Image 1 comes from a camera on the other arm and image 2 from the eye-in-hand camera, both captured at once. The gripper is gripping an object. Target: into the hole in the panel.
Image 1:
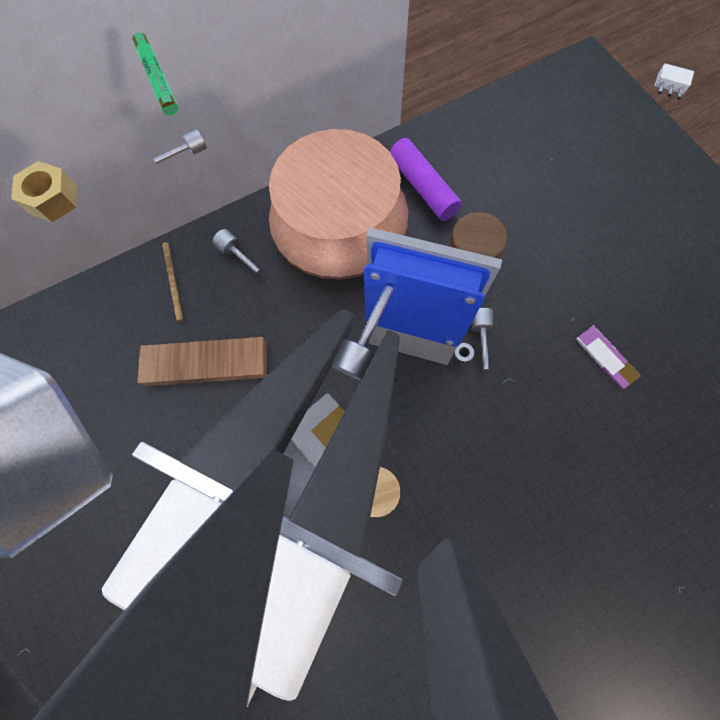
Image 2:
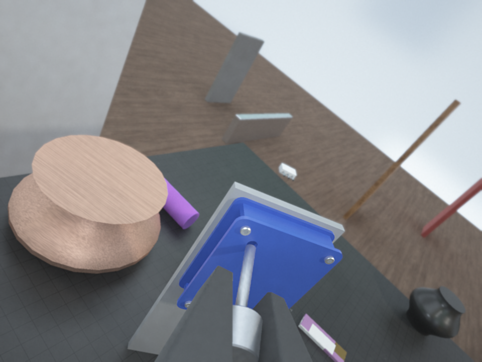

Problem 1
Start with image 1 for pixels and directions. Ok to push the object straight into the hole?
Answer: Not yet. Swing the object's rear end 9° to the right and 9° nearer to the camera, pivoting on its leading end. Shift the object 1.2 mm nearer to the camera. Then push it straight in.
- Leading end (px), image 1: (389, 287)
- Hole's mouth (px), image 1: (390, 285)
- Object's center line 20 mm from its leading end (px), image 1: (370, 326)
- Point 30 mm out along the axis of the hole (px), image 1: (371, 345)
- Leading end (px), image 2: (250, 247)
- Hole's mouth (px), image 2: (251, 244)
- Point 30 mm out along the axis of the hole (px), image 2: (260, 310)
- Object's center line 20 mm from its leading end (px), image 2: (243, 290)
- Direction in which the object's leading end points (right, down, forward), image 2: [0.15, -0.62, 0.77]
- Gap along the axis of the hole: 0.6 mm
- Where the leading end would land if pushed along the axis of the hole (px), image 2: (250, 246)
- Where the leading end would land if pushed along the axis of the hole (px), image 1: (390, 286)
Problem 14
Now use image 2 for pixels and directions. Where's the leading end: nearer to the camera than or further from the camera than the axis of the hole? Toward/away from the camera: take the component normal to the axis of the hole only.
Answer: Further
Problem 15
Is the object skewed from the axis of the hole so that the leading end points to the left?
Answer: No
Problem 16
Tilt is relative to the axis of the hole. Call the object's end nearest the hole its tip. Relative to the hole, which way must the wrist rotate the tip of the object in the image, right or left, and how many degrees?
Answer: Left, 13 degrees
